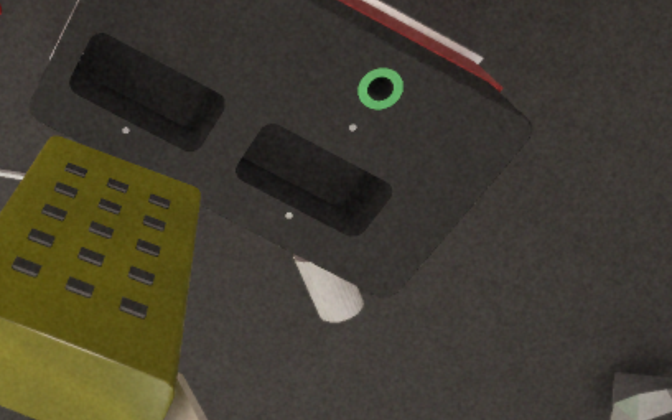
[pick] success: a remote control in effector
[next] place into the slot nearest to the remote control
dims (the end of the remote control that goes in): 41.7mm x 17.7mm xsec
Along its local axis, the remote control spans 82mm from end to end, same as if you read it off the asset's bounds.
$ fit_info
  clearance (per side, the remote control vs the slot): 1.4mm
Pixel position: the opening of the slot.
[146, 93]
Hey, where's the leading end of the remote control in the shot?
[115, 190]
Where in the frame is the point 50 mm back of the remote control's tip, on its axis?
[79, 286]
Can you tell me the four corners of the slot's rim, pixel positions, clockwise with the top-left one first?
[95, 27], [230, 99], [195, 156], [64, 88]
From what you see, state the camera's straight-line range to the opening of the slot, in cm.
24.2 cm
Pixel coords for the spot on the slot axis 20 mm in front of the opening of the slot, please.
[141, 116]
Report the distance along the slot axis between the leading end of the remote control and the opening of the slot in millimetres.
40.9 mm
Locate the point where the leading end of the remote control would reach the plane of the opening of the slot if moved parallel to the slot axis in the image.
[128, 135]
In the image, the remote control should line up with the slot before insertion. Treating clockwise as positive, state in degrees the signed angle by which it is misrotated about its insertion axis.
-9°
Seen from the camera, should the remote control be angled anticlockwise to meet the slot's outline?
No
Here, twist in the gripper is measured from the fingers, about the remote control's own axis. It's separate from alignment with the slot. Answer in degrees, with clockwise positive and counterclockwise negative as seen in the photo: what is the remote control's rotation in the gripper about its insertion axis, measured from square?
-9°
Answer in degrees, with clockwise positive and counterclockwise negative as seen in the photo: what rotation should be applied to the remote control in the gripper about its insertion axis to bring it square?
+9°
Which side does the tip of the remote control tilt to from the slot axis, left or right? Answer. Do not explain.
right
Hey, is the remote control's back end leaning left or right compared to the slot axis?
left
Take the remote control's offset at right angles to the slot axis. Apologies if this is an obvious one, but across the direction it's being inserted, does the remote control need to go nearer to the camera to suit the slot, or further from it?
nearer
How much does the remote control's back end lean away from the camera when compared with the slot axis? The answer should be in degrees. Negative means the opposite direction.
-1
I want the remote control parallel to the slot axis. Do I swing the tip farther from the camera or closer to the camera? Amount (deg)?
closer, 1 degree
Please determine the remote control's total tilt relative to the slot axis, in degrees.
3 degrees
